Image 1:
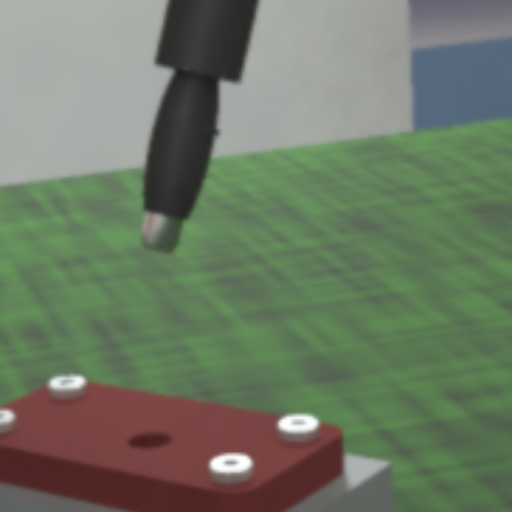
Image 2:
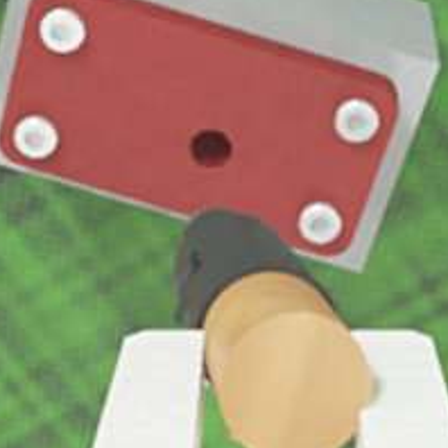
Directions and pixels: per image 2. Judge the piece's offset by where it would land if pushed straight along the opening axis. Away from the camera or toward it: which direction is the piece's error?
Toward the camera.

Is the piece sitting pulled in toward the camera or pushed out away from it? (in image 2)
Pulled in toward the camera, 2 mm.

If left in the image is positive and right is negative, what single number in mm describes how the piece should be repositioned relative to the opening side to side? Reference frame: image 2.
+2 mm

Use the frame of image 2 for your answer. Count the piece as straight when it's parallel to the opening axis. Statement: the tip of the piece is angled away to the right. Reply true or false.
false

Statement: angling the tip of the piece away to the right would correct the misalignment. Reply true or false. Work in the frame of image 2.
true

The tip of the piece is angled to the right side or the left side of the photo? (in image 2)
It is angled to the left side.

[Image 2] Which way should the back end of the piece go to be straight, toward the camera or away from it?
Away from the camera, by 19°.

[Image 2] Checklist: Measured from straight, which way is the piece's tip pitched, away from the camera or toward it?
The tip is pitched 19° away from the camera.

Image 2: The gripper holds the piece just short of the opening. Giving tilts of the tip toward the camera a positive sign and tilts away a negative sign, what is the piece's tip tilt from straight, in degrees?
-19°
